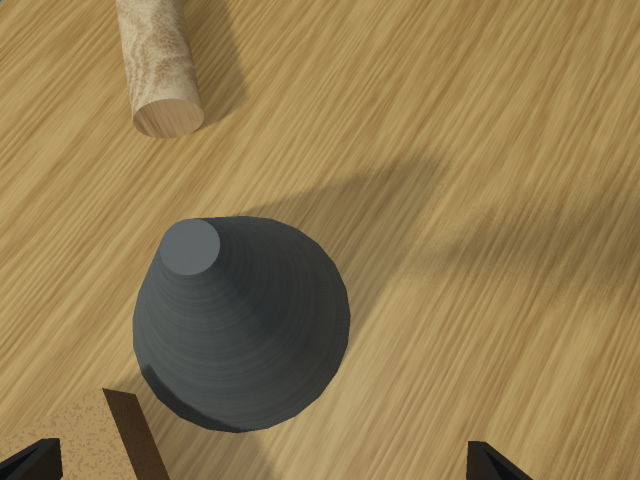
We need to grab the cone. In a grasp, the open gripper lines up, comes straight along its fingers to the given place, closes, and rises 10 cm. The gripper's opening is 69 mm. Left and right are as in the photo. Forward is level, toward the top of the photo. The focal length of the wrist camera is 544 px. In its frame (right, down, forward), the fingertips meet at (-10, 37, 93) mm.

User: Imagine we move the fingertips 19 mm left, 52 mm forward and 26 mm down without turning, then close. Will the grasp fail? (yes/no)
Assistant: yes
